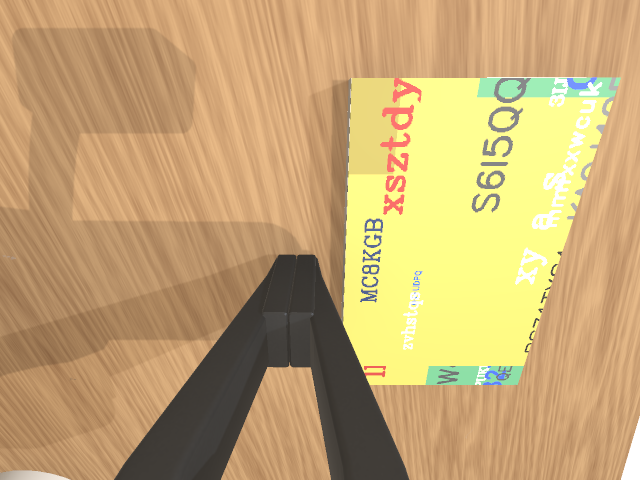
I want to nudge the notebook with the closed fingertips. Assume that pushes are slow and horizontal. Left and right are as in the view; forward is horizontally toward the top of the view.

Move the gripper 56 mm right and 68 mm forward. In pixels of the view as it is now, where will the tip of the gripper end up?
[445, 116]

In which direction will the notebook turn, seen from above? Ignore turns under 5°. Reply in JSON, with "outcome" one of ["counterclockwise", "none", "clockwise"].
{"outcome": "clockwise"}

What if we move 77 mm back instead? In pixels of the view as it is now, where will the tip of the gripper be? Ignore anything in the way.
[301, 398]
